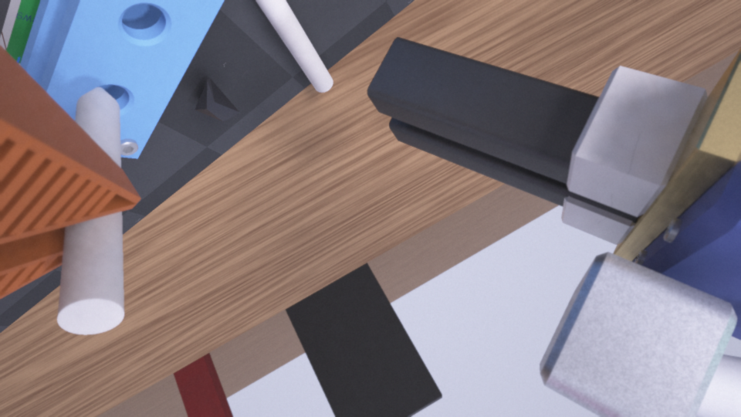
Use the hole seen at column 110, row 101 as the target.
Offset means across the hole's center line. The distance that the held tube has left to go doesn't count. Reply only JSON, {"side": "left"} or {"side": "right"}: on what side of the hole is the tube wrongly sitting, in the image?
{"side": "left"}
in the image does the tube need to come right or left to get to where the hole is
right
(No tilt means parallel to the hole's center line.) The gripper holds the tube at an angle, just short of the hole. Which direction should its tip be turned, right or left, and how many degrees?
Left, 10 degrees
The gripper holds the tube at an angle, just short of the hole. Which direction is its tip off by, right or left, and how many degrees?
Right, 10 degrees
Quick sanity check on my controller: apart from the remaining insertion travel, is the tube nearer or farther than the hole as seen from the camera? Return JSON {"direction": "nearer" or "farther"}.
{"direction": "nearer"}
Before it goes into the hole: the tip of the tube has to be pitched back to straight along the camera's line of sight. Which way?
Toward the lens
